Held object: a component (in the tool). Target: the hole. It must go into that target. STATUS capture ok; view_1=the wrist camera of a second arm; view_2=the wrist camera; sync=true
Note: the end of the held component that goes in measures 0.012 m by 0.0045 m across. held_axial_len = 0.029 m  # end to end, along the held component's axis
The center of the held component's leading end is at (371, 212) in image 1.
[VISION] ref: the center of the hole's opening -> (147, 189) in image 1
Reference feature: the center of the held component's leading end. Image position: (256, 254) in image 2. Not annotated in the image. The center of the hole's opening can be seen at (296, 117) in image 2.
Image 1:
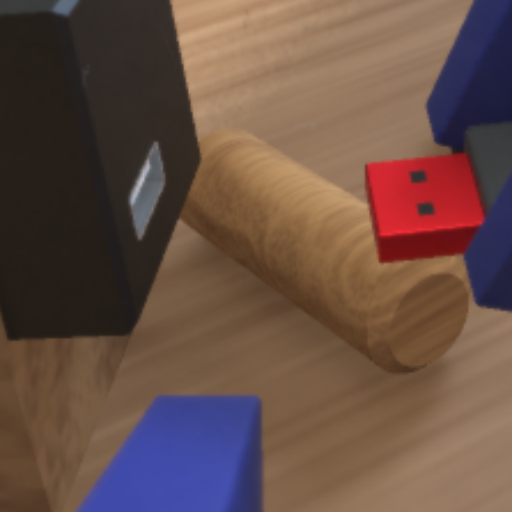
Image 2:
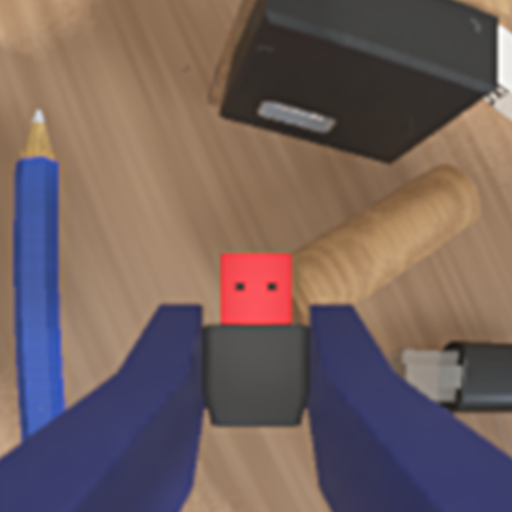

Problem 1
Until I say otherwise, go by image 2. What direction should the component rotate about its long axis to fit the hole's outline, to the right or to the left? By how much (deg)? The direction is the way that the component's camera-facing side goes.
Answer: right, 12.6°

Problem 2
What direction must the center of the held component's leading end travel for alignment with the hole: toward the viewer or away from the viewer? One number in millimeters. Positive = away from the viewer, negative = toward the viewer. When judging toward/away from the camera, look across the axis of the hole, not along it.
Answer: -3.0

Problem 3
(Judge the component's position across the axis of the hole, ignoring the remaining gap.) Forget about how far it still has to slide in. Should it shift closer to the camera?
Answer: Yes

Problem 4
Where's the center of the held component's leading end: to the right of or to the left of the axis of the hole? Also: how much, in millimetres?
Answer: left, 2.5 mm

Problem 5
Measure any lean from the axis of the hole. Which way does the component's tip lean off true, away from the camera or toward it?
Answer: Toward

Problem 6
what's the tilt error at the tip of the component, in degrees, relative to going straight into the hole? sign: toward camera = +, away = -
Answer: +5.8°

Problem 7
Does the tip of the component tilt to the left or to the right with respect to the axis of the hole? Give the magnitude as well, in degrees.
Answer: left, 10.9°
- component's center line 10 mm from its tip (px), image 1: (459, 203)
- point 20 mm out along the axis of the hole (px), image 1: (321, 180)
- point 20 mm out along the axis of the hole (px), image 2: (277, 222)
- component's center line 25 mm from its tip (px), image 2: (256, 399)
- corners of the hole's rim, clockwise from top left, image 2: (266, 102), (333, 121), (324, 131), (260, 113)
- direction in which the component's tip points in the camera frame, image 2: [0.00, -0.97, 0.22]
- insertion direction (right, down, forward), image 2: [0.19, -0.93, 0.32]
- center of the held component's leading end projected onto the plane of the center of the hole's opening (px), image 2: (281, 121)
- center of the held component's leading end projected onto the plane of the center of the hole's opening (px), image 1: (149, 224)

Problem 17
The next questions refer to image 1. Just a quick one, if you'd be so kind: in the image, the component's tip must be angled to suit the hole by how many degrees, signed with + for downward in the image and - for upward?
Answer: -3.2°

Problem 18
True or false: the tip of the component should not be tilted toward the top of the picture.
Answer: False
